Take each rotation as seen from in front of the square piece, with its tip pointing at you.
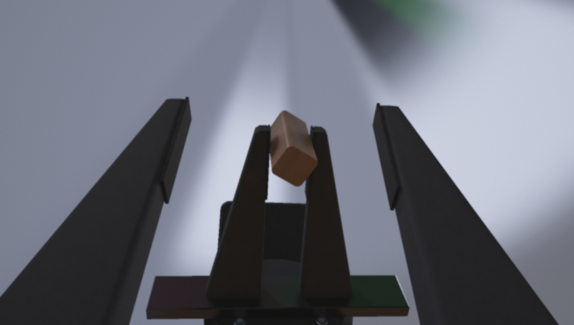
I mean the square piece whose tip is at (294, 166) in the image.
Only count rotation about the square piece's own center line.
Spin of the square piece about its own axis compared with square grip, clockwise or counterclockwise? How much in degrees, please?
clockwise, 31°
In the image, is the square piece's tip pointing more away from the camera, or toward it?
toward
